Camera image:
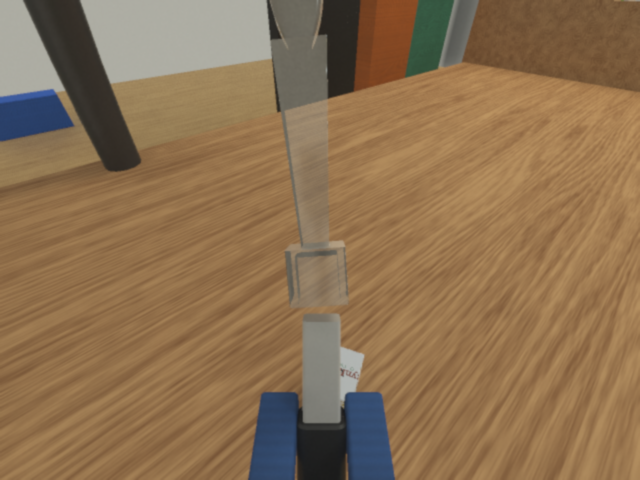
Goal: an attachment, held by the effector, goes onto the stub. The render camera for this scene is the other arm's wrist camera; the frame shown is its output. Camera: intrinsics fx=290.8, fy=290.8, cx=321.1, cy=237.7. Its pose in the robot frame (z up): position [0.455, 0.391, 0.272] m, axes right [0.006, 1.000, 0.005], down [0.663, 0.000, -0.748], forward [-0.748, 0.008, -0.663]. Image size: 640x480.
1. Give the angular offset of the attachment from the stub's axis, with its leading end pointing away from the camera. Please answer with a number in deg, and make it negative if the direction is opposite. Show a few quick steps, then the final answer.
If it were straight, the attachment would be seen about 76° from end-on
It's seen about 71° from end-on
Its tail end leans 76 - 71 = 5° towards the camera, so its leading end points away from the camera
Answer: 5

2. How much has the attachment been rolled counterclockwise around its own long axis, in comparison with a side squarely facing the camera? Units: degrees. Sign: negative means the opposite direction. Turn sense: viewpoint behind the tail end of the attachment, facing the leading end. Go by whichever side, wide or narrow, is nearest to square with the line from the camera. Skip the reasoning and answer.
-3

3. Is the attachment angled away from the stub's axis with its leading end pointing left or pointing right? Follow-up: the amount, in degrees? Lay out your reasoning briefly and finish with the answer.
Leading end at [319, 299]
50 mm back along its center line: [303, 93]
If it were straight, that would be at [319, 100]
The difference has a component of 15.5 px left
At about 4.14 px/mm, that's 15.5 / 4.14 = 3.7 mm
Its tail end leans asin(3.7 / 50) = 4° that way, so its leading end points right
Answer: right, 4 degrees

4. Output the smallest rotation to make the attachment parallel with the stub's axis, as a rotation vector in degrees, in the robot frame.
[-3, -5, -3]

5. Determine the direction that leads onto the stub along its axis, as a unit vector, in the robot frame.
[0.63, 0.00, -0.77]

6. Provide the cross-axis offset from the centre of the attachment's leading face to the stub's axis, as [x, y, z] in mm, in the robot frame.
[-1.1, 0.4, -0.9]
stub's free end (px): [321, 317]
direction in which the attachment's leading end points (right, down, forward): [0.07, 0.99, 0.12]
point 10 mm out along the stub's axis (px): [321, 279]
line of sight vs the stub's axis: 73 degrees
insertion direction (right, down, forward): [0.00, 1.00, 0.04]

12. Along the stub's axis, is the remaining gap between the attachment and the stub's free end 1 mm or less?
no
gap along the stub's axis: 5.2 mm
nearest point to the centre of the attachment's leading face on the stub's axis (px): [321, 297]
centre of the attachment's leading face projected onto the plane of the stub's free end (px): [319, 319]
